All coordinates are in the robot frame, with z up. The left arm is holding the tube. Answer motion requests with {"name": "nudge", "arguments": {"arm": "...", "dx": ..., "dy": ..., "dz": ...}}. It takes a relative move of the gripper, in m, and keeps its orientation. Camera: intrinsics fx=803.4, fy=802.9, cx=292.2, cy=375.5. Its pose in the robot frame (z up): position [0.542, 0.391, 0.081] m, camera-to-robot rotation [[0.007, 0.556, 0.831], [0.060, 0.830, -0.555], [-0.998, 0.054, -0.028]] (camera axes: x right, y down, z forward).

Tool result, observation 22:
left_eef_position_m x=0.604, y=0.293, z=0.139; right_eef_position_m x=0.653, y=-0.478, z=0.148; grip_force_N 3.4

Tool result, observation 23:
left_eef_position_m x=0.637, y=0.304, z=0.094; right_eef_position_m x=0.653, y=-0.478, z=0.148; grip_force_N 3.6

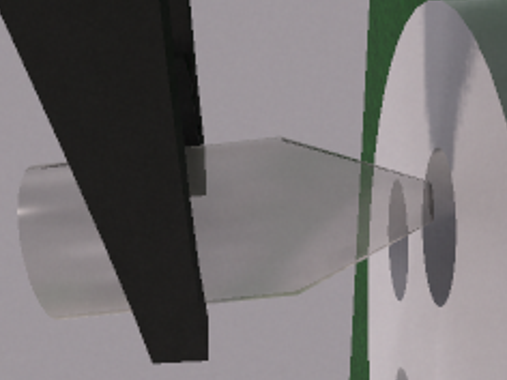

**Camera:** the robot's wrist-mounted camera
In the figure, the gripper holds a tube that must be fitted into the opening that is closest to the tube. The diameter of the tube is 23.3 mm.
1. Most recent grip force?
3.6 N
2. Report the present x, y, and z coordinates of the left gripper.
x=0.637, y=0.304, z=0.094
